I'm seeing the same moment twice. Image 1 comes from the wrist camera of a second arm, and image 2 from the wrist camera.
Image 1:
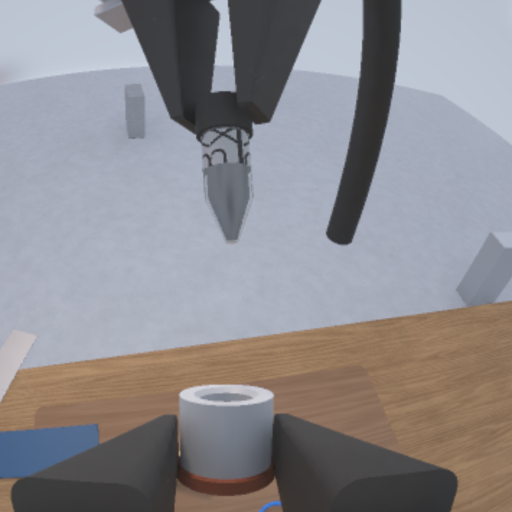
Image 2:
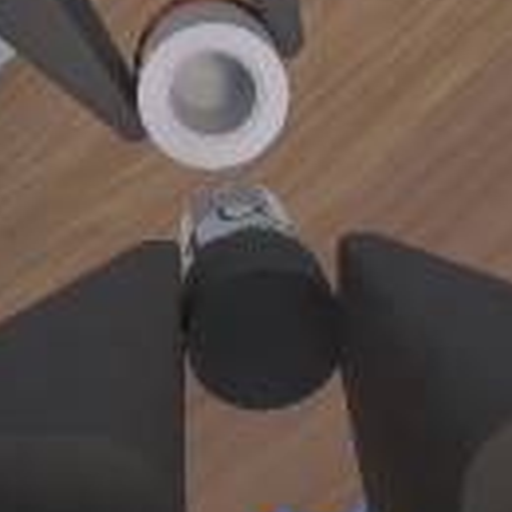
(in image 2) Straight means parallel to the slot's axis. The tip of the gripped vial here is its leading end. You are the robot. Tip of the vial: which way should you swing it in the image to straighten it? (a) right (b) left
a

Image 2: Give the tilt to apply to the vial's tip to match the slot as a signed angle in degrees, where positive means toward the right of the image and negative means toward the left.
+3°

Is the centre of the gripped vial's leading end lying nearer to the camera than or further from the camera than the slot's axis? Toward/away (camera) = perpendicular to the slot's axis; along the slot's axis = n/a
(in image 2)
Further

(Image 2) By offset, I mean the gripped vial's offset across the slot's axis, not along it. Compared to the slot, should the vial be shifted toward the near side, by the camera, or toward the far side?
Toward the near side, 3.2 mm.
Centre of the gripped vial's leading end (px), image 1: (231, 242)
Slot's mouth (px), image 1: (226, 393)
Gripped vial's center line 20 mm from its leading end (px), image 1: (227, 180)
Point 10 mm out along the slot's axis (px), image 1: (226, 361)
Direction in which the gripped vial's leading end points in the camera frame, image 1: [0.05, 1.00, 0.07]
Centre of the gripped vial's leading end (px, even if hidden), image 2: (224, 198)
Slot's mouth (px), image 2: (213, 97)
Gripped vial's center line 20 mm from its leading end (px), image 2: (239, 248)
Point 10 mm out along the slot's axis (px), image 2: (215, 111)
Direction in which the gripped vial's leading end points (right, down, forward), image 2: [-0.11, -0.21, 0.97]
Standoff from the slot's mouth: 46.1 mm
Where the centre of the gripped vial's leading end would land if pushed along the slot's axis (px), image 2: (212, 113)
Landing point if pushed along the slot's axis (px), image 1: (231, 391)

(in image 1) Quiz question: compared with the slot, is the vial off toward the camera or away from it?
Away from it

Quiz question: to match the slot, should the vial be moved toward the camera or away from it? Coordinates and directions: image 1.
Toward it
